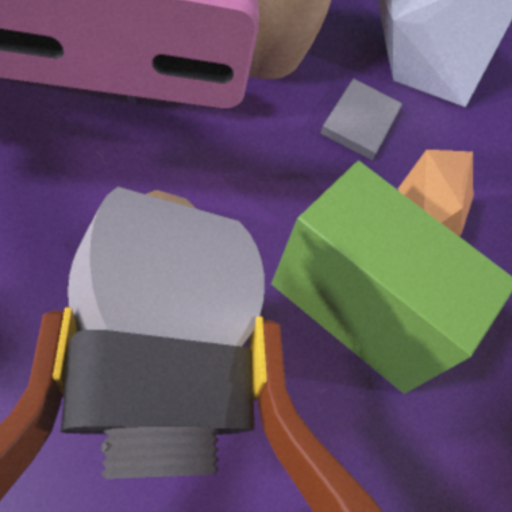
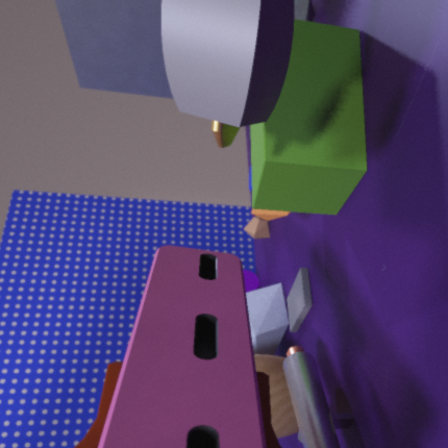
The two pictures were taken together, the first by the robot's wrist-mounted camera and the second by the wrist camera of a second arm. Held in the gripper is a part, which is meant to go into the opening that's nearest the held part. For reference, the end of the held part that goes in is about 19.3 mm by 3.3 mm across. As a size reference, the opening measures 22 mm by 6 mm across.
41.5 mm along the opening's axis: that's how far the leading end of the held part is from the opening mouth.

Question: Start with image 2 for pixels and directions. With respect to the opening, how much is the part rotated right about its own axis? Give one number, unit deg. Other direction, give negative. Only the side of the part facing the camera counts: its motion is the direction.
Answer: -20

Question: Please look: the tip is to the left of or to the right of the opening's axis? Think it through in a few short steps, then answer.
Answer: Tip at (224, 146), opening at (208, 266)
Gap along the axis ≈ 41.5 mm
Pushed straight in, it lands at (212, 272)
Its miss has a component of 4.5 px right
Scale that way ≈ 2.63 px/mm
Offset = 4.5 / 2.63 = 1.7 mm
So: right

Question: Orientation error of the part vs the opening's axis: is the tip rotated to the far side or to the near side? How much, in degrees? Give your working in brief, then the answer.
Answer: If it were straight, the part would be seen about 81° from end-on
It's seen about 81° from end-on
Its rear end leans 81 - 81 = 0°
So: 0°

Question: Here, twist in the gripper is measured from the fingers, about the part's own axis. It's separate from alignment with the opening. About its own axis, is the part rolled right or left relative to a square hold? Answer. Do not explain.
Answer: left

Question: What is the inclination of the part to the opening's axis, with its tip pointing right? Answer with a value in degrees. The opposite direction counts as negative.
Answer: -1

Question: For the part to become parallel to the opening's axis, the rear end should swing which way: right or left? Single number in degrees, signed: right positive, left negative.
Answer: -1

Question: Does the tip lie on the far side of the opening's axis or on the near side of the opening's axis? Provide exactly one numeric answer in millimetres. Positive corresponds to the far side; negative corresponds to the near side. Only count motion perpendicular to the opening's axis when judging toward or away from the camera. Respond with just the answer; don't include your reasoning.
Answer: -4.9

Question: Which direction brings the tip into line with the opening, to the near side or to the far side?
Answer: far side
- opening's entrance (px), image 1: (193, 69)
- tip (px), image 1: (170, 195)
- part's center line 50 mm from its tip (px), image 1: (165, 390)
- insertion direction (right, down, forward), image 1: [-0.03, -0.95, 0.32]
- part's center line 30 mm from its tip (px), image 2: (239, 7)
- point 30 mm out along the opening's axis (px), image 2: (215, 182)
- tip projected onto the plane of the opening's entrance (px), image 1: (175, 71)
